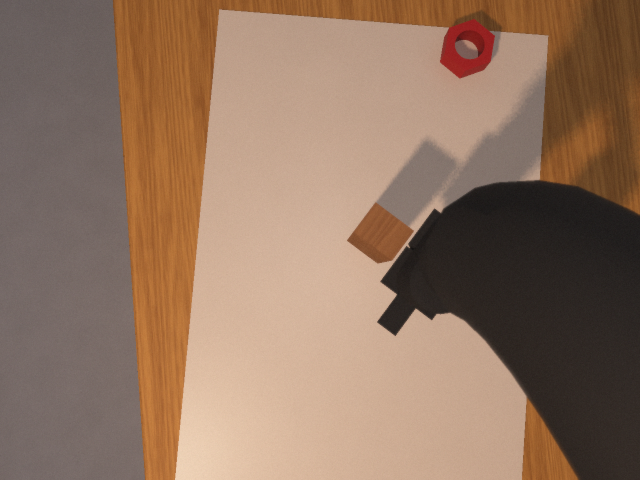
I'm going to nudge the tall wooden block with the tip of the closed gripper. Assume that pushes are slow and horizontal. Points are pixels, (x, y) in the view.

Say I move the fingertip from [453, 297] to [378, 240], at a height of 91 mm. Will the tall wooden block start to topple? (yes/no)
yes
